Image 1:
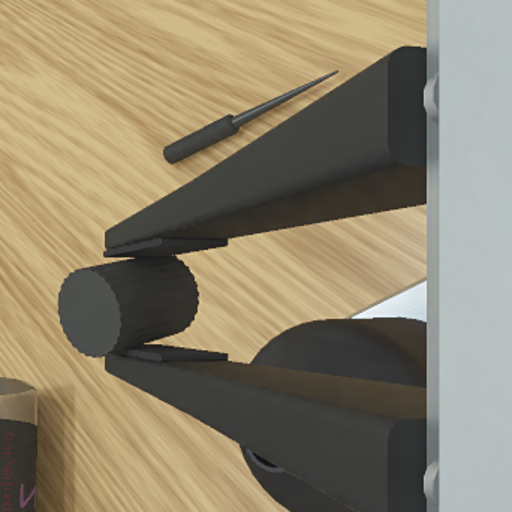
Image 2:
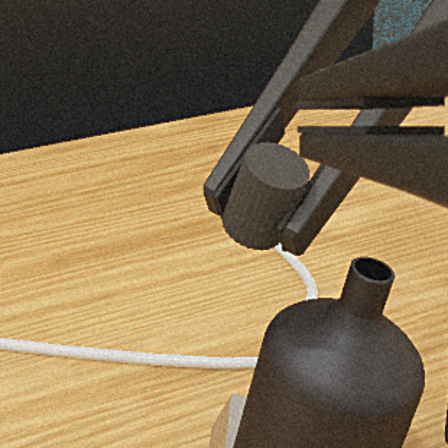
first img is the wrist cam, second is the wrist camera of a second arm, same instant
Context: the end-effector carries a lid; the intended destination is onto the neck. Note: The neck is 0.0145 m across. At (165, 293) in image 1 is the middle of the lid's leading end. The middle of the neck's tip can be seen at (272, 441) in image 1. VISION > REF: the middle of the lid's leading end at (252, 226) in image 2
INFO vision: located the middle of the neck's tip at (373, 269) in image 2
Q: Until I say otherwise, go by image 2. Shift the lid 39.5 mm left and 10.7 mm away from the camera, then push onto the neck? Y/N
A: No. That move goes the wrong way. Tilt the lid's back end 7° left and 11° away from the camera, pivoting on its leading end. Shift the lid 39.5 mm right and 10.7 mm away from the camera. Then guide it straight on.
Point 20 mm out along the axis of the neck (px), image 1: (230, 454)
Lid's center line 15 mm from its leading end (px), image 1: (122, 304)
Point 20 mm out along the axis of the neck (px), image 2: (390, 216)
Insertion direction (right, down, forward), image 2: [-0.20, 0.88, 0.42]
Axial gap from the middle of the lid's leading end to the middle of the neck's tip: 8.6 mm
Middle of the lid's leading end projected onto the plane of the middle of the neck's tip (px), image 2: (246, 249)
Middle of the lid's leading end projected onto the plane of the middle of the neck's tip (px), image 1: (184, 294)
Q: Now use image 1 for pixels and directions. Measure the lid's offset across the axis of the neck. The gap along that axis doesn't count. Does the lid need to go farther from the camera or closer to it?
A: Closer to the camera, by 17.4 mm.
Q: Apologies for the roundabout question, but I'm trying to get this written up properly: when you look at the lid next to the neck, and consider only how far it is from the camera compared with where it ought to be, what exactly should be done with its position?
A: Move it closer to the camera
